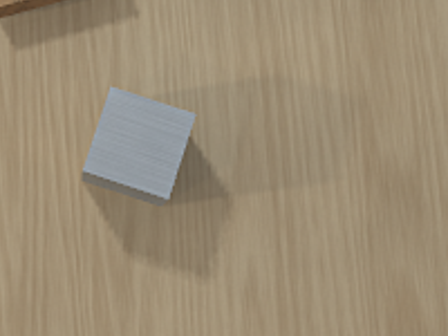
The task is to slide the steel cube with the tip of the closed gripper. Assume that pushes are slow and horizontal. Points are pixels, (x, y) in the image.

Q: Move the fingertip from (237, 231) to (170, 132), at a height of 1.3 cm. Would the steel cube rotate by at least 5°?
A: Yes.
